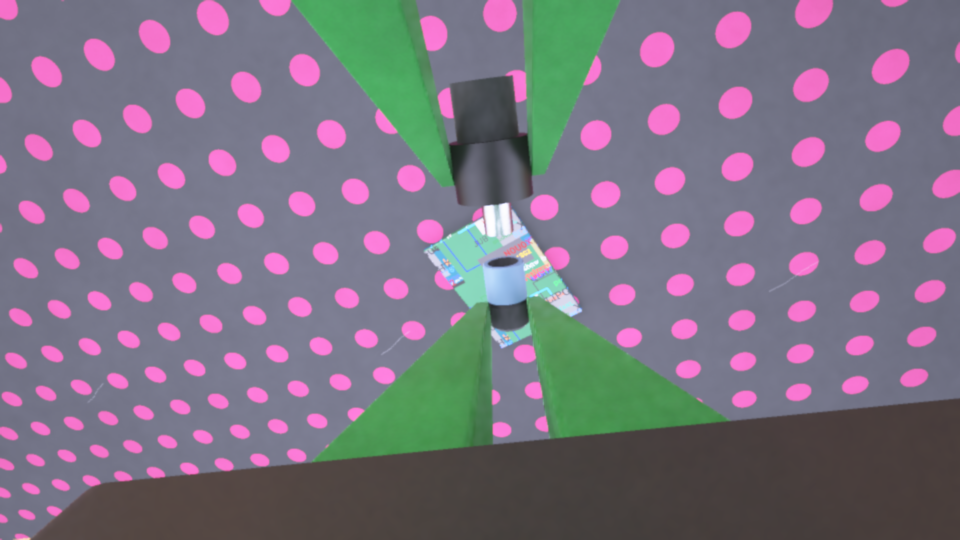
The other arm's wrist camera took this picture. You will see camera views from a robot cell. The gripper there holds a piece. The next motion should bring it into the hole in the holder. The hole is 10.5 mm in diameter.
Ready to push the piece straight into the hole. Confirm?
Yes. It's lined up and straight, so push it straight in.
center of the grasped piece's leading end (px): (499, 232)
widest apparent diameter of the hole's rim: 30 px
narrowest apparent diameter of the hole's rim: 9 px
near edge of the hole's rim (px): (503, 266)
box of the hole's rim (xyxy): [488, 257, 517, 267]
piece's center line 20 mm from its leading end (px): (492, 174)
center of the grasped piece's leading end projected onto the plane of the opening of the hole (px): (503, 261)
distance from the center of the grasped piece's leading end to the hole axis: 0 mm
